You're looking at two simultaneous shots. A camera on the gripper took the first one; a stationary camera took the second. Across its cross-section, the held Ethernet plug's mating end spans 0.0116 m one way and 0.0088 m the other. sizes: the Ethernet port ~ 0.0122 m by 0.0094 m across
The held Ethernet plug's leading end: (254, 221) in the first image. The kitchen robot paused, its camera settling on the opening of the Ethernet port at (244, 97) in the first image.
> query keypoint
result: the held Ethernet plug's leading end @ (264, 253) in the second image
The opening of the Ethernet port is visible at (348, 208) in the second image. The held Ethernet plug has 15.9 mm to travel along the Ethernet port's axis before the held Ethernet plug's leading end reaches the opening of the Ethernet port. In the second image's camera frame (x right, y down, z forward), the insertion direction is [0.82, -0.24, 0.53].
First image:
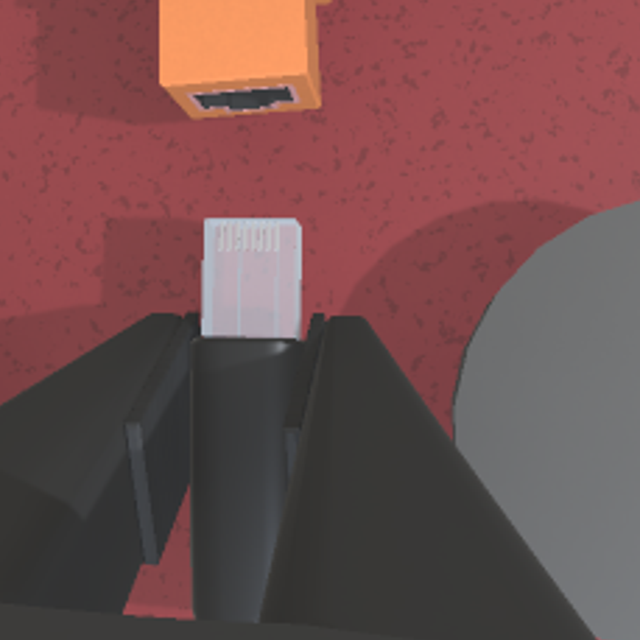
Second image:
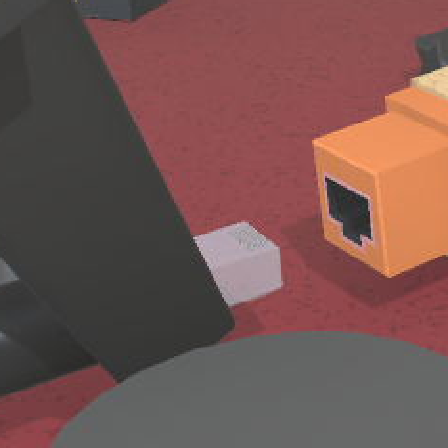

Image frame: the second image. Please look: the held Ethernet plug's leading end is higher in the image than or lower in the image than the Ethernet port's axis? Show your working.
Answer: Leading end at (264, 253), Ethernet port at (348, 208)
Gap along the axis ≈ 15.9 mm
Pushed straight in, it lands at (350, 218)
Its miss has a component of 10.7 px down in the image
Scale that way ≈ 6.41 px/mm
Offset = 10.7 / 6.41 = 1.7 mm
Final answer: lower

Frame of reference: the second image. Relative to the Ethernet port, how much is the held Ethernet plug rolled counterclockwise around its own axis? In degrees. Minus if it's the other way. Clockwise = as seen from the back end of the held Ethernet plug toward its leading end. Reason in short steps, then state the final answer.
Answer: Across its leading end, its midline runs from (261, 227) to (267, 279)
Matched to the Ethernet port, that would run from (261, 227) to (267, 279)
So it's rolled about 0°
Final answer: 0

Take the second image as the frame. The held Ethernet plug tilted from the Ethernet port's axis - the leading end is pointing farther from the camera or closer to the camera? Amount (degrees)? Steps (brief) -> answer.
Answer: If it were straight, the held Ethernet plug would be seen about 65° from end-on
It's seen about 69° from end-on
Its back end leans 69 - 65 = 4° farther from the camera, so its leading end points closer to the camera
Final answer: 4° closer

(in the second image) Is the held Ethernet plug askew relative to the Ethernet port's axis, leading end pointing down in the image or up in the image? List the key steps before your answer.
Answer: Leading end at (264, 253)
30 mm back along its center line: (81, 314)
If it were straight, that would be at (87, 323)
The difference has a component of 11.1 px up in the image
At about 6.97 px/mm, that's 11.1 / 6.97 = 1.6 mm
Its back end leans asin(1.6 / 30) = 3° that way, so its leading end points down in the image
Final answer: down

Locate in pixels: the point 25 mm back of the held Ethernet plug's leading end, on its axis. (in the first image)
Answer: (251, 418)

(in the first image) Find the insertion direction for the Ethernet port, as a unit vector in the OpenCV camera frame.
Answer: [-0.07, -0.98, 0.16]

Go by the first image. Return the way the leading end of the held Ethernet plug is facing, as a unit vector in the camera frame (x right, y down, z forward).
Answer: [0.00, -0.98, 0.18]

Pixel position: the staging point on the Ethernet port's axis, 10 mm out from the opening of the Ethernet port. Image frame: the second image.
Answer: (295, 229)

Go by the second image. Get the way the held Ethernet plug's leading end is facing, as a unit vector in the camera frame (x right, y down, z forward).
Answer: [0.86, -0.21, 0.47]

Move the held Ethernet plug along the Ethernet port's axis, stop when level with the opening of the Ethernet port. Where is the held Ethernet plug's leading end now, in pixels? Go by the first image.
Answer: (248, 101)

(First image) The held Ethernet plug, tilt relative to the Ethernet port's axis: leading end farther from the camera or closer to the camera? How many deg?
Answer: 0°
